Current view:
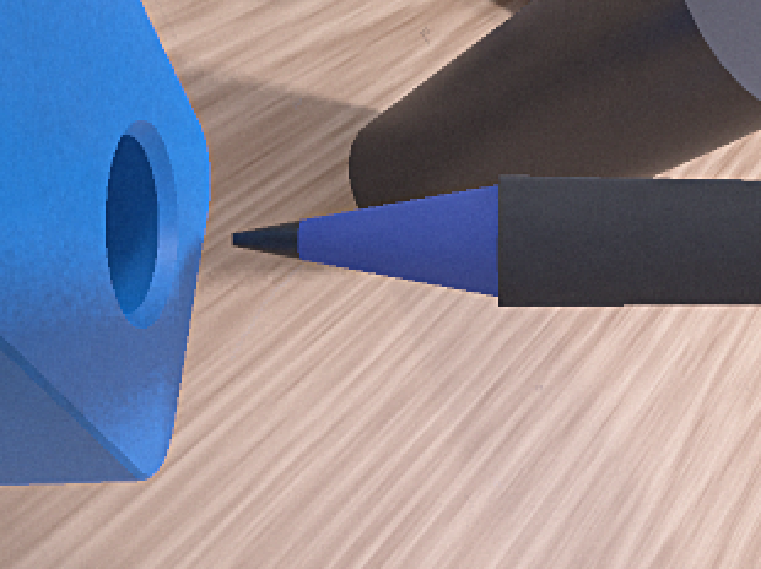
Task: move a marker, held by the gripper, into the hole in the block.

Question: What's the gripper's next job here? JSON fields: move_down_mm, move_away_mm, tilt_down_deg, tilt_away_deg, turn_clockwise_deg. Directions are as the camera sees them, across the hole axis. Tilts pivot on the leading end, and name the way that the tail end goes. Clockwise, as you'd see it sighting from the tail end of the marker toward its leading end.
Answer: {"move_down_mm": -1.4, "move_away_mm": -16.4, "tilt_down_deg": 0, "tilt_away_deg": -1, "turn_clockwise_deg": 0}
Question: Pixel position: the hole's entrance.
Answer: (144, 224)
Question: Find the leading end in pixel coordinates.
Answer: (233, 239)
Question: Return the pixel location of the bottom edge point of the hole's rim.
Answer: (145, 313)
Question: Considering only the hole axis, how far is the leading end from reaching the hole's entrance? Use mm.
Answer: 2.8 mm
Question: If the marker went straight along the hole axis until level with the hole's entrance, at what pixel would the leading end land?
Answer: (202, 239)
